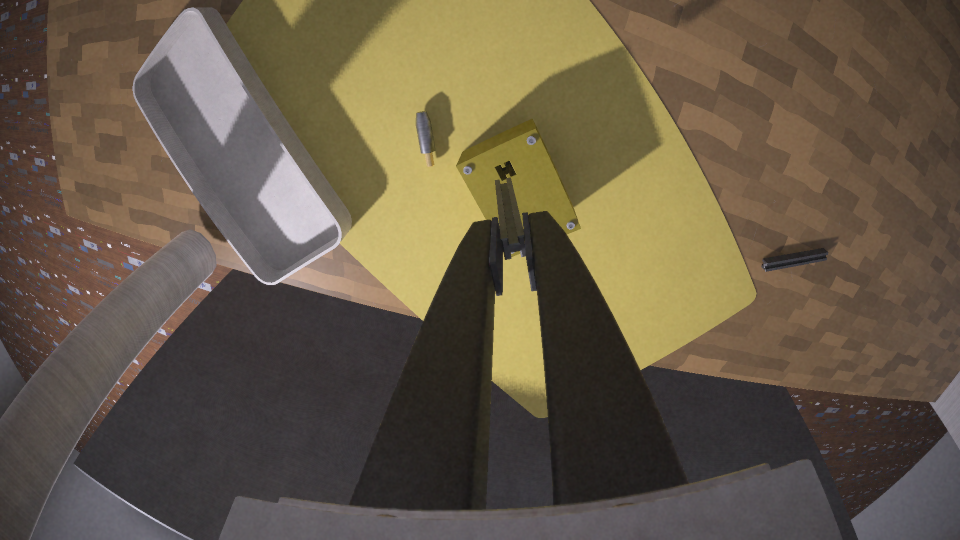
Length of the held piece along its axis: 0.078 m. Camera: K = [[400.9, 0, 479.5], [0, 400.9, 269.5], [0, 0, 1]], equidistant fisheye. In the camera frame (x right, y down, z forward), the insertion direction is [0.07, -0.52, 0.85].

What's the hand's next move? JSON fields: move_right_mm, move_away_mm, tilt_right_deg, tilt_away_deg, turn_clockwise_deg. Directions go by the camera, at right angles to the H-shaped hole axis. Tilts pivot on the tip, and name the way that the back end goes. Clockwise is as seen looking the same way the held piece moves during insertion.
{"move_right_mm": 0.5, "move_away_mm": 1.0, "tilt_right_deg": -4, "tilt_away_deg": 3, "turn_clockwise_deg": -16}
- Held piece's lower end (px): [504, 186]
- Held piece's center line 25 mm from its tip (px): [506, 201]
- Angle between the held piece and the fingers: 5 degrees
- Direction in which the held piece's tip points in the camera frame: [0.01, -0.48, 0.88]
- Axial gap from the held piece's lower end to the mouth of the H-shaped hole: 31.6 mm
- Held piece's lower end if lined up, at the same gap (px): [504, 187]
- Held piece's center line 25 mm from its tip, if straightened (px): [503, 203]
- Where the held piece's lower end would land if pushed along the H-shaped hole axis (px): [504, 169]
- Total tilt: 5 degrees
